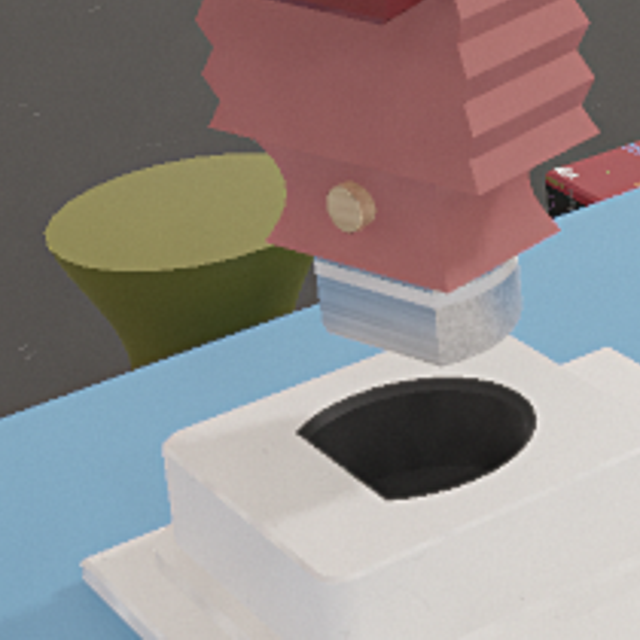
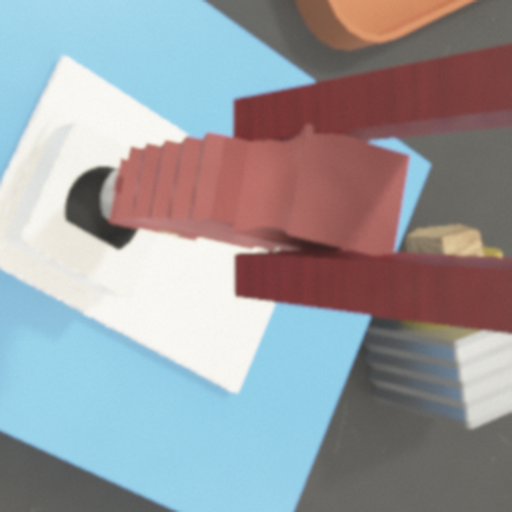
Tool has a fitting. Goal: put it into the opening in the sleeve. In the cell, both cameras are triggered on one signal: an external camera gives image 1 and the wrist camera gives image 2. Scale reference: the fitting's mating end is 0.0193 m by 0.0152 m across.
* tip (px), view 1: (423, 326)
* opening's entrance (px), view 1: (412, 435)
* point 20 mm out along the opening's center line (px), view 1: (390, 244)
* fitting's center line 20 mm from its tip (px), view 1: (401, 132)
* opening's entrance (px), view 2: (104, 210)
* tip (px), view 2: (133, 201)
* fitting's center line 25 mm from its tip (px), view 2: (208, 198)
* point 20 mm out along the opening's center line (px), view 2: (154, 209)
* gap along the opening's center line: 10.6 mm
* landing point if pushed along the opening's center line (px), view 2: (107, 202)
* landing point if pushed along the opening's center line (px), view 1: (434, 427)
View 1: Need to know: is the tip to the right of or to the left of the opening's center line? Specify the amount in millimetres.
2.1 mm right
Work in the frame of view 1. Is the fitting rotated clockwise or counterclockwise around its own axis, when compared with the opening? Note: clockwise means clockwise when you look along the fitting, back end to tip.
counterclockwise
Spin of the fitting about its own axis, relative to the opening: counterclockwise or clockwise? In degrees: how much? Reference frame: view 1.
16° counterclockwise
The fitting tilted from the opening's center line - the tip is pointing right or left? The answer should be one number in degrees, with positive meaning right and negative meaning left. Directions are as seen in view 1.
0
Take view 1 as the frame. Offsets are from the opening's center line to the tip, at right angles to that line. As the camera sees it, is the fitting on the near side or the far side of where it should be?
the far side
